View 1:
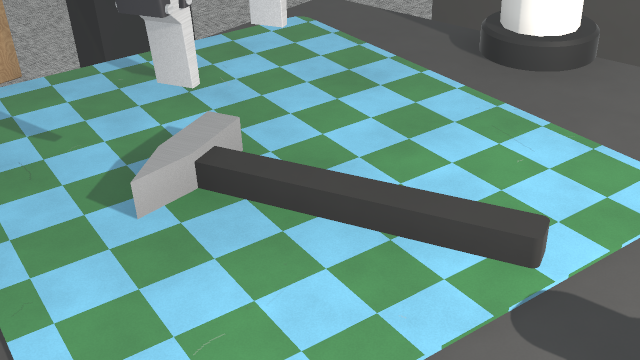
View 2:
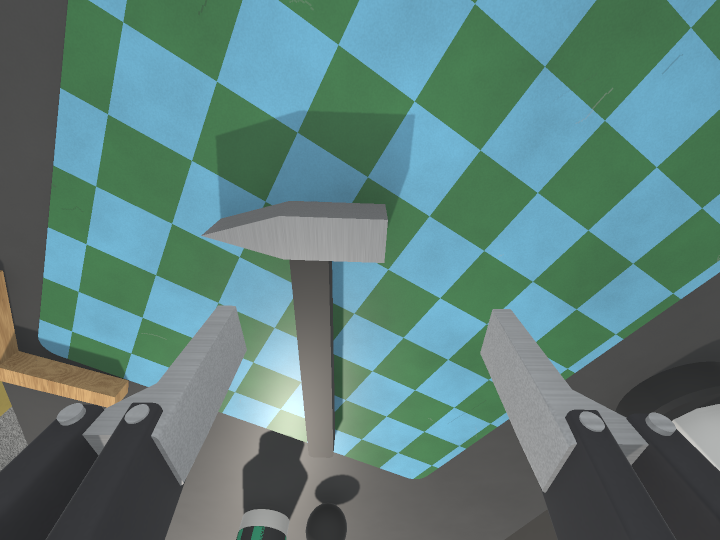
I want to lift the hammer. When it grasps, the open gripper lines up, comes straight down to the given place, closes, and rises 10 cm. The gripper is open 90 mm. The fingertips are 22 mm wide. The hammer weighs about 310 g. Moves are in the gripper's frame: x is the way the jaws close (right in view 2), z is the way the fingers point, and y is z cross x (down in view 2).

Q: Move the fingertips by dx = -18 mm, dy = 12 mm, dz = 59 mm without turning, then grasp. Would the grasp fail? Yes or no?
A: No

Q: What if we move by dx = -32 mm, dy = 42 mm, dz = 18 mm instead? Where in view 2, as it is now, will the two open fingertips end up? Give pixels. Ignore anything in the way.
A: [207, 369] and [389, 371]

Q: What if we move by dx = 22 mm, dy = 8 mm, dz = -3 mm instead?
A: [301, 351] and [542, 354]

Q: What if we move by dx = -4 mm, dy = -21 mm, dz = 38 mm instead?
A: [254, 234] and [457, 236]

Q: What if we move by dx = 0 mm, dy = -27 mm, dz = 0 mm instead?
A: [226, 266] and [503, 269]
